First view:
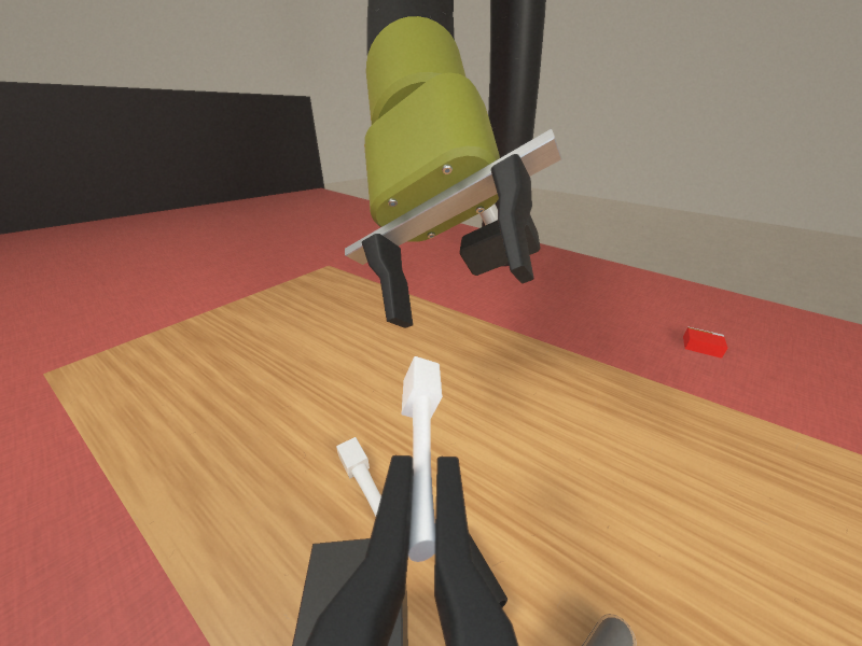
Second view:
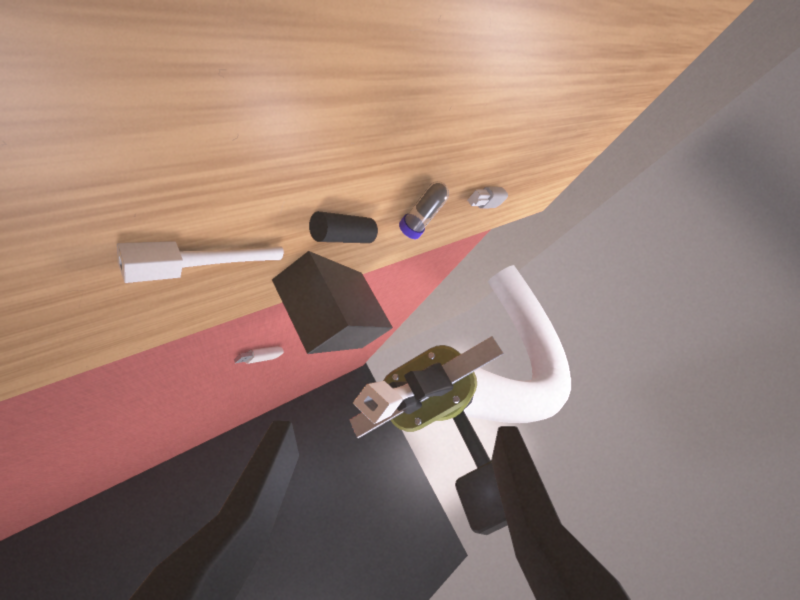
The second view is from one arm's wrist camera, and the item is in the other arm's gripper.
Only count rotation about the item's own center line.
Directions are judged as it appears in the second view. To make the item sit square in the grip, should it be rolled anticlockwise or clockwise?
Clockwise

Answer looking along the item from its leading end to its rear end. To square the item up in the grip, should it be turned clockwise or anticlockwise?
Clockwise
